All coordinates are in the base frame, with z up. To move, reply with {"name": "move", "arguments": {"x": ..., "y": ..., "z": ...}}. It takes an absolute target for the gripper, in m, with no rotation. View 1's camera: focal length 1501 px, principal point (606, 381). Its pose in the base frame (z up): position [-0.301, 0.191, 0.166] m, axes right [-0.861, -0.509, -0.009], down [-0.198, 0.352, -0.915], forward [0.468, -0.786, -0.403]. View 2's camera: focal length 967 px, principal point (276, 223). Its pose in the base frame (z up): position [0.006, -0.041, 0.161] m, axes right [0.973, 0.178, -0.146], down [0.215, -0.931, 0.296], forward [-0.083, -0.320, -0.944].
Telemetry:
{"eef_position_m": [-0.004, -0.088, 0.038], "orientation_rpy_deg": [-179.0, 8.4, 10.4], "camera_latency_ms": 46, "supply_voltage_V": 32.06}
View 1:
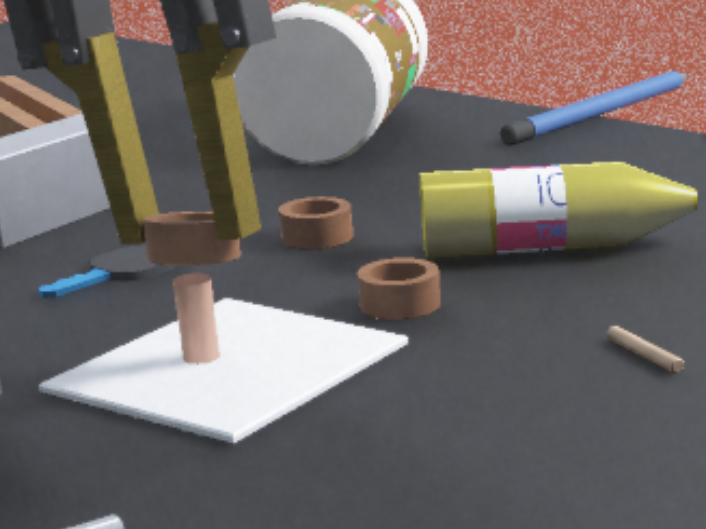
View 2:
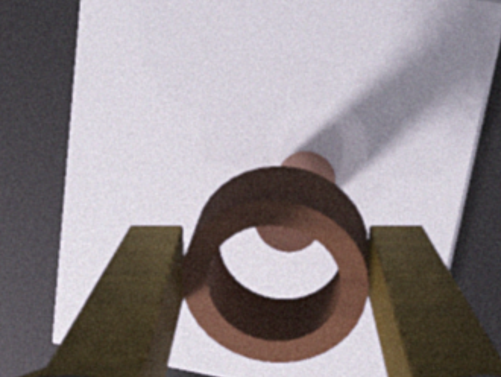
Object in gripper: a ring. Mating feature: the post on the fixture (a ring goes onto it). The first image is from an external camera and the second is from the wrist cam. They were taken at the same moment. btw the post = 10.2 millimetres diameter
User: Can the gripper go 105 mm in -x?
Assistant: {"name": "move", "arguments": {"x": -0.109, "y": -0.088, "z": 0.038}}
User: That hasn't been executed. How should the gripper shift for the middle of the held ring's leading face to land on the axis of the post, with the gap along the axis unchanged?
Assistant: {"name": "move", "arguments": {"x": -0.004, "y": -0.086, "z": 0.038}}
